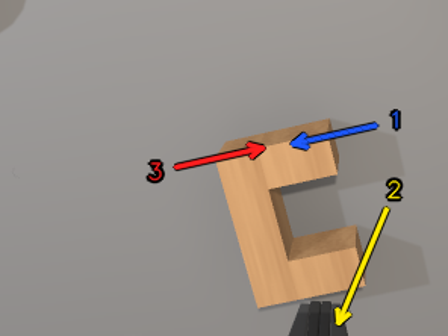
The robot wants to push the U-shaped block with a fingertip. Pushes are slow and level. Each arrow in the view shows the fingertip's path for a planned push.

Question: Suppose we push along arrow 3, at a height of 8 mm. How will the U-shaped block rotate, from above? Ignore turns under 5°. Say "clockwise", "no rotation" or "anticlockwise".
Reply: clockwise

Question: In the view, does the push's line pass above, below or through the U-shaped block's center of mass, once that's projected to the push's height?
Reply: Above it

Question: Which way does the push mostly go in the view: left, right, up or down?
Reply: right

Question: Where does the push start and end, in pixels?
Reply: From (176, 167) to (262, 148)
